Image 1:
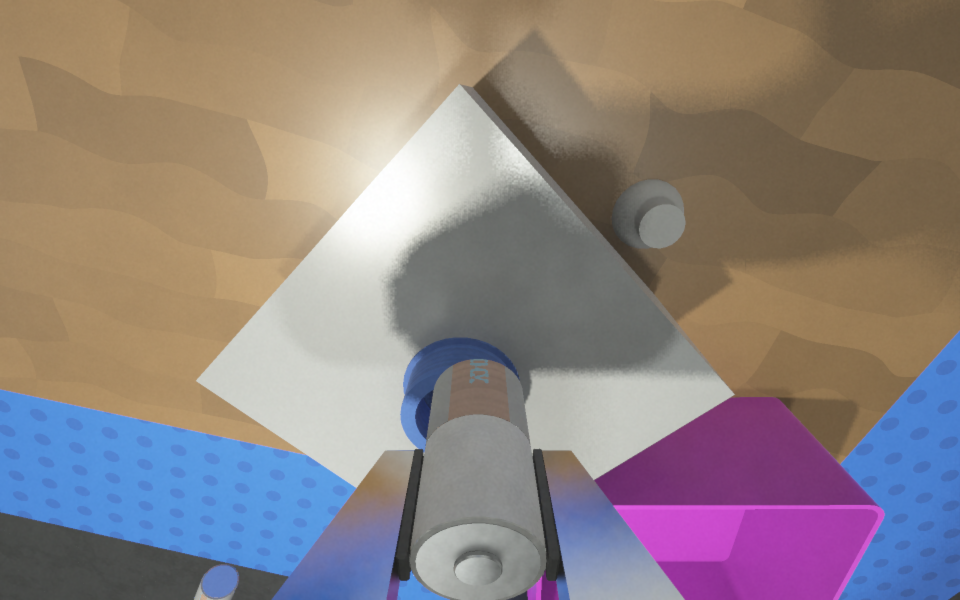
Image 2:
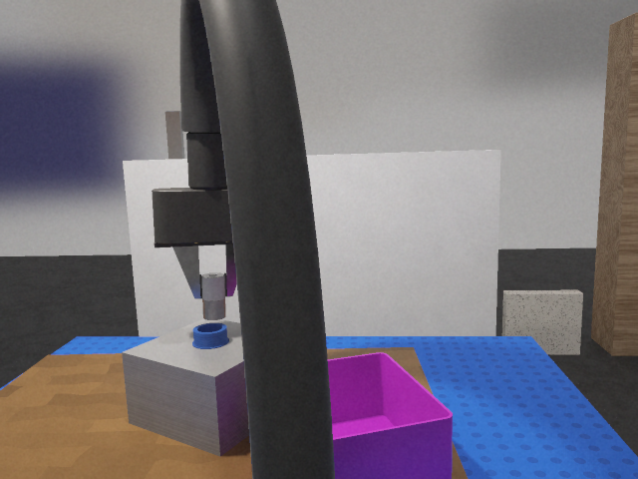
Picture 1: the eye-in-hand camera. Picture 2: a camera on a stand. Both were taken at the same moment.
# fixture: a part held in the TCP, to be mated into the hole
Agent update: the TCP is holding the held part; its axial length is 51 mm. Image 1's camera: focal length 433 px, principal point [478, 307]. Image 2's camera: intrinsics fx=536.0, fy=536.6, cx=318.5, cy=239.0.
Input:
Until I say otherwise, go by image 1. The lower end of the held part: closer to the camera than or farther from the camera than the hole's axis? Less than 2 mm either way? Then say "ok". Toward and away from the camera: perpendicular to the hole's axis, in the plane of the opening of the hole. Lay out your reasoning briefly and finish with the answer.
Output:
Image 1: tip at [478, 395], hole at [458, 419]
Image 2: tip at [214, 317], hole at [210, 328]
Let g be the gap along the axis, d the offset away from image 1's camera, and s the offset to the right in image 1
s ≈ 5.4 mm
In image 1 it looks -7.3 mm out along the axis: 0.66 g + 0.75 d - 0.02 s = -7.3
In image 2 it looks 12.2 mm out along the axis: 0.95 g - 0.32 d - 0.01 s = 12.2
Solving: g = 7.5 mm, d = -16.2 mm
So: closer

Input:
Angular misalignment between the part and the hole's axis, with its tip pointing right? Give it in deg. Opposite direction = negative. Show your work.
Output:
Tip at [478, 395]
50 mm back along its center line: [478, 564]
If it were straight, that would be at [470, 563]
The difference has a component of 7.6 px right
At about 5.34 px/mm, that's 7.6 / 5.34 = 1.4 mm
Its back end leans asin(1.4 / 50) = 2° that way, so its tip points left
So: -2

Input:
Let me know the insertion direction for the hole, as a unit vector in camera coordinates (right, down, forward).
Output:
[0.03, -0.45, 0.89]

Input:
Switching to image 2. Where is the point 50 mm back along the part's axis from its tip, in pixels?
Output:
[213, 275]

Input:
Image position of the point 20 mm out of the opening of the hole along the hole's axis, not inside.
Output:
[208, 311]

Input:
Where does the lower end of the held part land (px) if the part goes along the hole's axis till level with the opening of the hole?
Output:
[215, 323]

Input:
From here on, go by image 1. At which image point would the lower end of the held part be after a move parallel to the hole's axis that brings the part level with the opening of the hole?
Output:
[478, 380]

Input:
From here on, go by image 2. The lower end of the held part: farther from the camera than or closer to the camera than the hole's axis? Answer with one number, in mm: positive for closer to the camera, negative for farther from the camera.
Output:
-15.9

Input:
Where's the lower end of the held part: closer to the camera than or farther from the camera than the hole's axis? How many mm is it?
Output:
farther, 15.9 mm

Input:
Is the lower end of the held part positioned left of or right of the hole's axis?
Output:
right

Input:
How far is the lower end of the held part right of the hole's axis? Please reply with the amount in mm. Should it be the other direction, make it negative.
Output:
6.0
